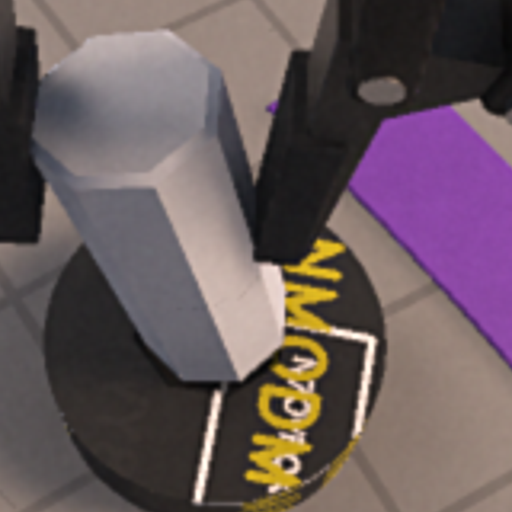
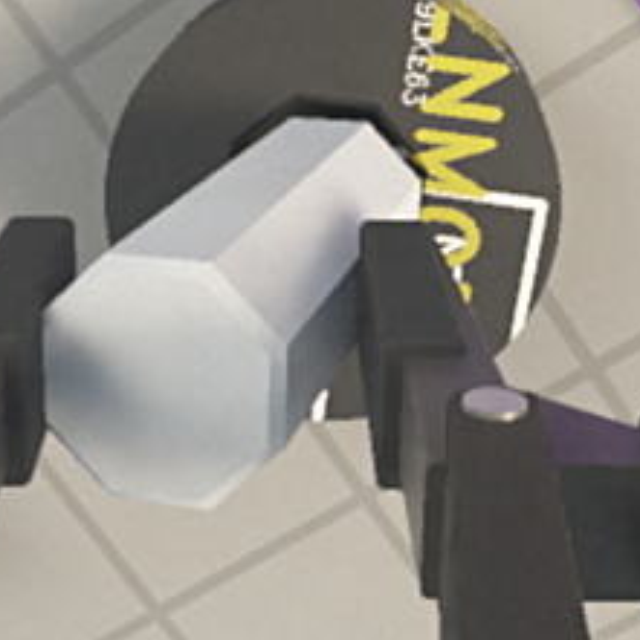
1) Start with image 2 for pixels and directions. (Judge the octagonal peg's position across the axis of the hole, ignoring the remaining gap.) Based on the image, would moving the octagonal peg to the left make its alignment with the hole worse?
No
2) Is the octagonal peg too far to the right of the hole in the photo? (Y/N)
Y
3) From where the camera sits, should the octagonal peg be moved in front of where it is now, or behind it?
in front
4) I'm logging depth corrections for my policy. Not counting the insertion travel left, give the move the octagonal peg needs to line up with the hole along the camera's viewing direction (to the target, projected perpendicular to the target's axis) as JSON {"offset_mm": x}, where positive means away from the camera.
{"offset_mm": -1}
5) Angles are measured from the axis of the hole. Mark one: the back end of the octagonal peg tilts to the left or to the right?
left
